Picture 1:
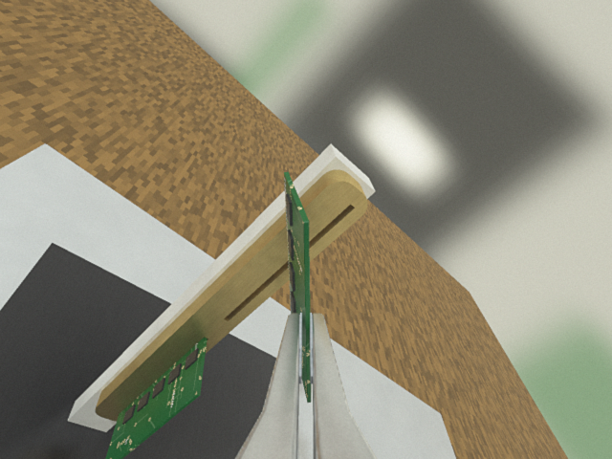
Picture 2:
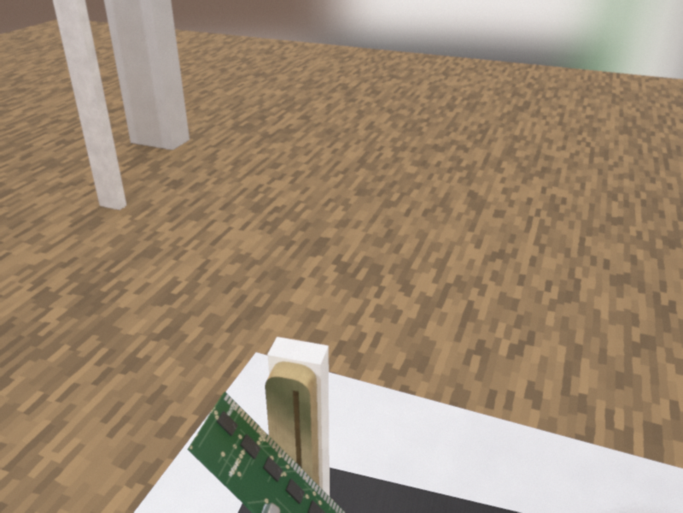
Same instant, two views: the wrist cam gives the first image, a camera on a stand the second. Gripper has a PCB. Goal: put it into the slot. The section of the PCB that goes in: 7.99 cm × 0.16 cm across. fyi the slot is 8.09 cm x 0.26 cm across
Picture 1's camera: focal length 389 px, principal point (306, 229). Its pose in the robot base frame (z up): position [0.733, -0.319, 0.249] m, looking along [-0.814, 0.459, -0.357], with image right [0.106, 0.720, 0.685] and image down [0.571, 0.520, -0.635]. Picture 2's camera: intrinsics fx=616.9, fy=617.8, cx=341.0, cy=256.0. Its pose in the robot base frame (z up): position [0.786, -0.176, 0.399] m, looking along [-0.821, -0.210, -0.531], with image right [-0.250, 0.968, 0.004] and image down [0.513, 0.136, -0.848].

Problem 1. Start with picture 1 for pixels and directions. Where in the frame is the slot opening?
(283, 268)
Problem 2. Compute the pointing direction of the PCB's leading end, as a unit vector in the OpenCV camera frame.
[-0.20, -0.51, 0.84]
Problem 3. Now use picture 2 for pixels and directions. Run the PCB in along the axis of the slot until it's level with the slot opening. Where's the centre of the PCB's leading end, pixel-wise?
(291, 443)
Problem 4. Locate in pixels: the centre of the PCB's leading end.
(286, 454)
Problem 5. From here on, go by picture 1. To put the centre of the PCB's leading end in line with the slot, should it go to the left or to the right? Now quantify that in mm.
Left, 2.8 mm
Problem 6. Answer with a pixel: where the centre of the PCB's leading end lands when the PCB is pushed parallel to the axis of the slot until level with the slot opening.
(289, 254)
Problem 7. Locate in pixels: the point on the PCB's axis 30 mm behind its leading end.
(304, 315)
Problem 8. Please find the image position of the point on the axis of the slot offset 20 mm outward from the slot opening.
(286, 302)
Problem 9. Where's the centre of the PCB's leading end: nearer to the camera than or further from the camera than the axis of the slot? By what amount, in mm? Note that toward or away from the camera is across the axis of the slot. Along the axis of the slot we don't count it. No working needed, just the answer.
Nearer, 7.3 mm
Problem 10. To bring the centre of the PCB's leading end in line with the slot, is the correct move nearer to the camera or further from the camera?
Further
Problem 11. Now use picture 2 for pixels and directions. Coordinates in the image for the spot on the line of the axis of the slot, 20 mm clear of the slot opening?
(284, 492)
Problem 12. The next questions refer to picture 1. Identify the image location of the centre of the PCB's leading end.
(290, 263)
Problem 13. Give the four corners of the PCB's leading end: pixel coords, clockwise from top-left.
(283, 176), (288, 176), (294, 331), (291, 331)
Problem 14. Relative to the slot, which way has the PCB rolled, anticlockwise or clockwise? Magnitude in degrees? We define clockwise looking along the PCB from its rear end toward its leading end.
Anticlockwise, 44°
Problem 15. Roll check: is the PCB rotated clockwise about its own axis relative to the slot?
No
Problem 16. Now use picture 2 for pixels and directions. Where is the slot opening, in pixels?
(298, 455)
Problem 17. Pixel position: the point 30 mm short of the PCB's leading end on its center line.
(263, 507)
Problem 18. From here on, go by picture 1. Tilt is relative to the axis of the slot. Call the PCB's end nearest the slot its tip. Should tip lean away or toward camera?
toward
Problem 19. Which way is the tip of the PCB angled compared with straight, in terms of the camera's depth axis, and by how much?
Away from the camera, 3°
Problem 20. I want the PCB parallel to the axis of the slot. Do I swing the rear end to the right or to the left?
Left
